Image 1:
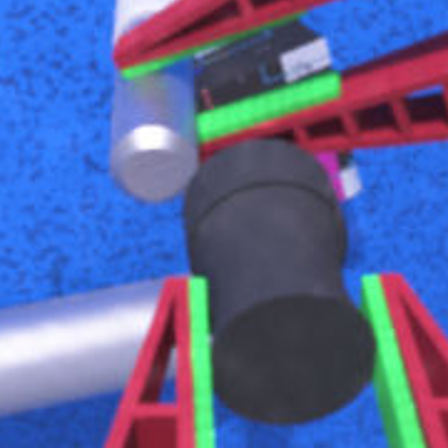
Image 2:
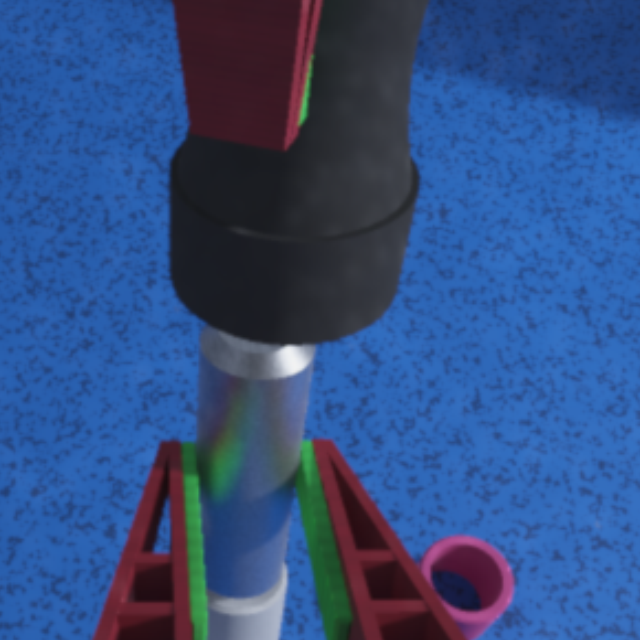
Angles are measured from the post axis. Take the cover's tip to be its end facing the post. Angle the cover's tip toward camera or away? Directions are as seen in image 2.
toward
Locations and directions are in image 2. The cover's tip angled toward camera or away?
away
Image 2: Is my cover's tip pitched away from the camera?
Yes.
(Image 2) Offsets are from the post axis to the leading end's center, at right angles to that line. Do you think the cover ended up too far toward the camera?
Yes
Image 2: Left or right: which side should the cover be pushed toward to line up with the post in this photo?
left
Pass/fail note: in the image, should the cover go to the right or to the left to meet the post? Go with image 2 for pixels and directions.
To the left
